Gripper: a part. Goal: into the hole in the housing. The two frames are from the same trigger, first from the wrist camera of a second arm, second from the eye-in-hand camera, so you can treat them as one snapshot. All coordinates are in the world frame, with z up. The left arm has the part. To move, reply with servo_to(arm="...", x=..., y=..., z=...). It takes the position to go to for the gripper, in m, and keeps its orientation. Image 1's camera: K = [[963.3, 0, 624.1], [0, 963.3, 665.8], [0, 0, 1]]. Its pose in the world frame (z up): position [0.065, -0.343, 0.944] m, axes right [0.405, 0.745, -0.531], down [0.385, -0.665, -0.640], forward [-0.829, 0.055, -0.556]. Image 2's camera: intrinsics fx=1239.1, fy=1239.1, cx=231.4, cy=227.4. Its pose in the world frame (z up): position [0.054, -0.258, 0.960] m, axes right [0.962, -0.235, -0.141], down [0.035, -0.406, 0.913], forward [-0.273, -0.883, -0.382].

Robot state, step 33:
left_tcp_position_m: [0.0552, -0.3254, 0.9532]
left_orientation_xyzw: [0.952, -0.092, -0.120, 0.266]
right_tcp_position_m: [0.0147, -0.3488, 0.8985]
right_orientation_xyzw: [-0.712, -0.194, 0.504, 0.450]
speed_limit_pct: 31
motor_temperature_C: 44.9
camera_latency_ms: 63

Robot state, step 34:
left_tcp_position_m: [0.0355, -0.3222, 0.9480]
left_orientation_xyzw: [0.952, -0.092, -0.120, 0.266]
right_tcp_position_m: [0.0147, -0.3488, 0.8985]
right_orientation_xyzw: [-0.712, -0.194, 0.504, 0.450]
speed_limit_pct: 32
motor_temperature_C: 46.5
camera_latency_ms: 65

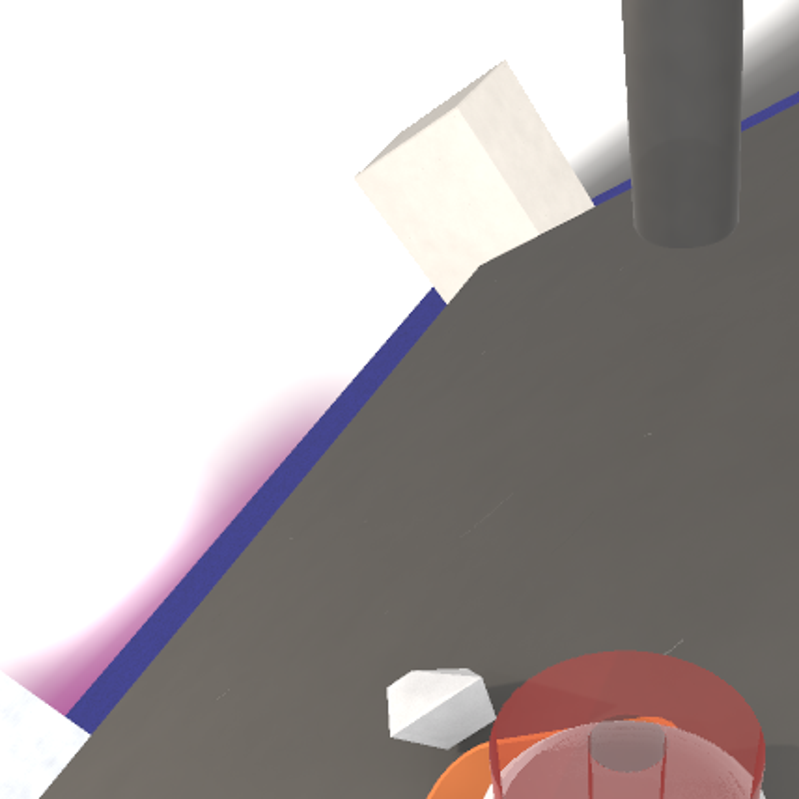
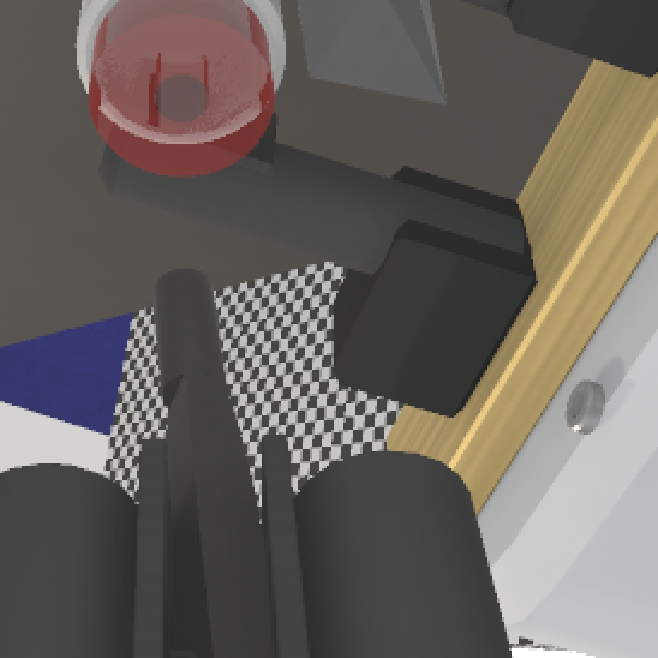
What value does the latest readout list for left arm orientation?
[0.952, -0.092, -0.120, 0.266]
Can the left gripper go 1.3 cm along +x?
servo_to(arm="left", x=0.0485, y=-0.3222, z=0.9480)
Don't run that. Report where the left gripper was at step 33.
[0.0552, -0.3254, 0.9532]
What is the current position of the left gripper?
[0.0355, -0.3222, 0.9480]
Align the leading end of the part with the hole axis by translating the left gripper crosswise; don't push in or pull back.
servo_to(arm="left", x=0.0352, y=-0.3238, z=0.9490)
